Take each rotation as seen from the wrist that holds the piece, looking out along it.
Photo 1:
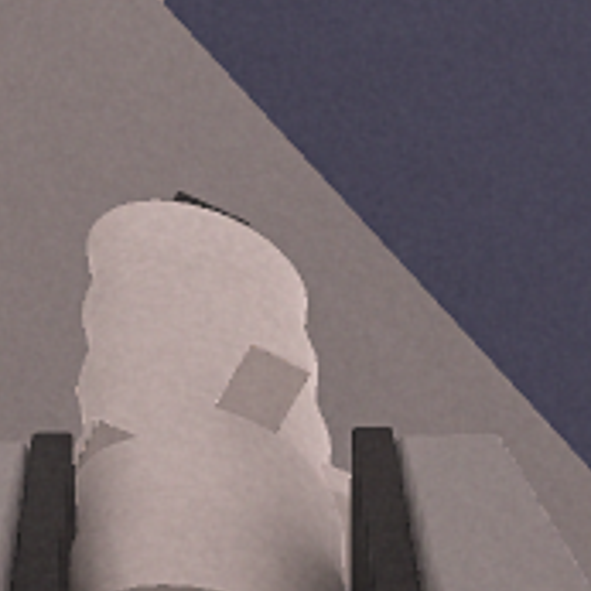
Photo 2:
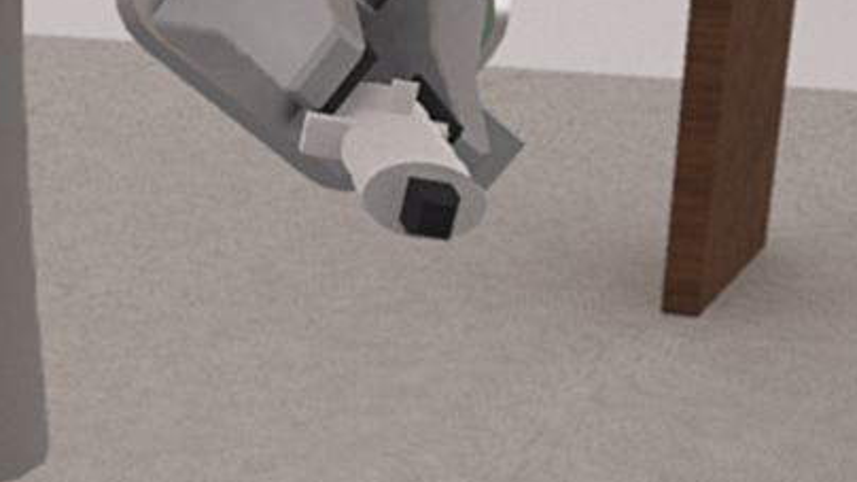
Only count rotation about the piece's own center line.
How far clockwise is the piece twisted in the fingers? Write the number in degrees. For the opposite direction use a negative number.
28
